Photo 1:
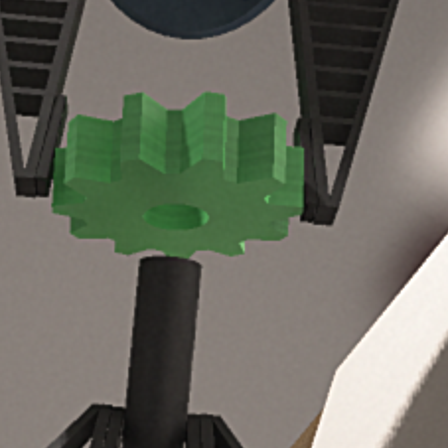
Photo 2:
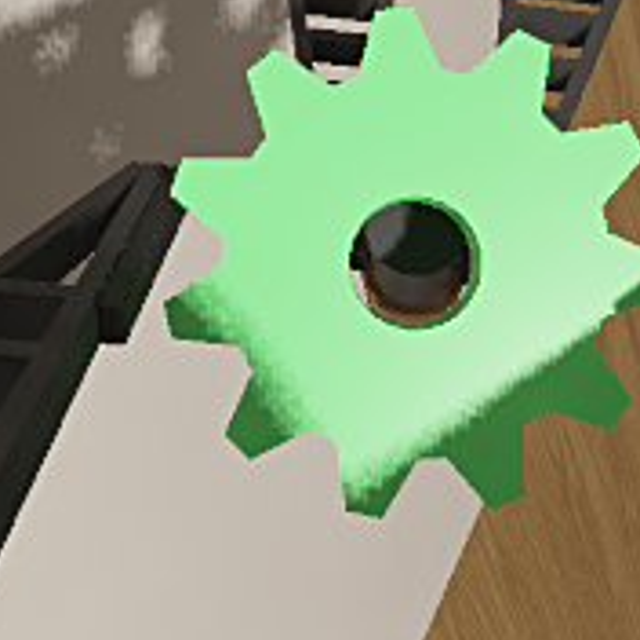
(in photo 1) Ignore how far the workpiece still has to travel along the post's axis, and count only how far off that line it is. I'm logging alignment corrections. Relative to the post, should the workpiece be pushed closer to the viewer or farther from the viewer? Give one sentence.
It should be pushed closer to the viewer.
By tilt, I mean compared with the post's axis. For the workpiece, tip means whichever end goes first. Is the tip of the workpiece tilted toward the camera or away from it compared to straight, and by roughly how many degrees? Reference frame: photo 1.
Toward the camera, 6°
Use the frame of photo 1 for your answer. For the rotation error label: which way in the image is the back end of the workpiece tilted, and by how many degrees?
Left, 3°
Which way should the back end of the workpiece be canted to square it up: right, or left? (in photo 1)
It should be canted right.
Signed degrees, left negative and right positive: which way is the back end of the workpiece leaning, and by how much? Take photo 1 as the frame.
-3°
